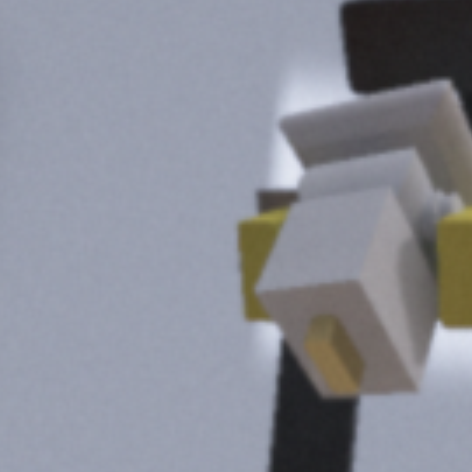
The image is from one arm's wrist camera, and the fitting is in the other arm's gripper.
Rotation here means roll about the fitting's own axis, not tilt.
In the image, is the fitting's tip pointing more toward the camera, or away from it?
Toward
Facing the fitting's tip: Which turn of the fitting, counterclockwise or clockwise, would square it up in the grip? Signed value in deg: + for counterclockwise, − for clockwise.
-10
